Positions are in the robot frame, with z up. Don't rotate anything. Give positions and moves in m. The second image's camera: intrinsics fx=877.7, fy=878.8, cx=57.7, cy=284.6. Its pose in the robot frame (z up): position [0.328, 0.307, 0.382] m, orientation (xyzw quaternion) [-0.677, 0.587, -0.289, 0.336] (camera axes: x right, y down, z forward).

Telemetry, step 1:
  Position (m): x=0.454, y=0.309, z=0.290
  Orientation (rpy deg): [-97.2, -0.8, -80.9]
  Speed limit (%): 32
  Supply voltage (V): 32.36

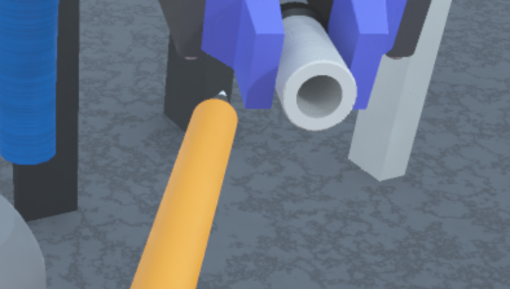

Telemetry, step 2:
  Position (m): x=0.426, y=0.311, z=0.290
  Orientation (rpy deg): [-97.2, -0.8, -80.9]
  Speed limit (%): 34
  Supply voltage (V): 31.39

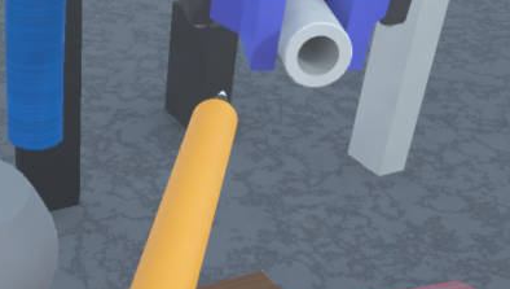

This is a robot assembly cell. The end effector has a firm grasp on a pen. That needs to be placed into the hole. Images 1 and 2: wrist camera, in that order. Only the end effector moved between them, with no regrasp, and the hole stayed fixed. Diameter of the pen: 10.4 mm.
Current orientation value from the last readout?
[-97.2, -0.8, -80.9]
